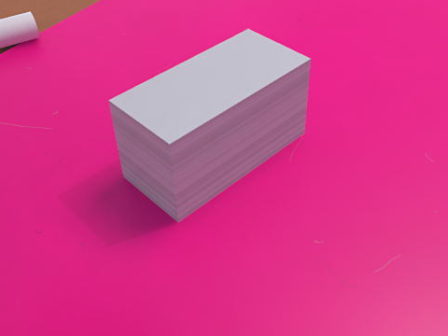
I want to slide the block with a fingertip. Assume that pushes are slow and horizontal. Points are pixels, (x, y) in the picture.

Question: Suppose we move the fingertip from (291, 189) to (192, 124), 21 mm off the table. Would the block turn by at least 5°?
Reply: Yes.

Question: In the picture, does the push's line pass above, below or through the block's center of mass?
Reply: Below it

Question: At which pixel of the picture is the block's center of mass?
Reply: (216, 118)

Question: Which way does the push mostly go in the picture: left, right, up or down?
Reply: left
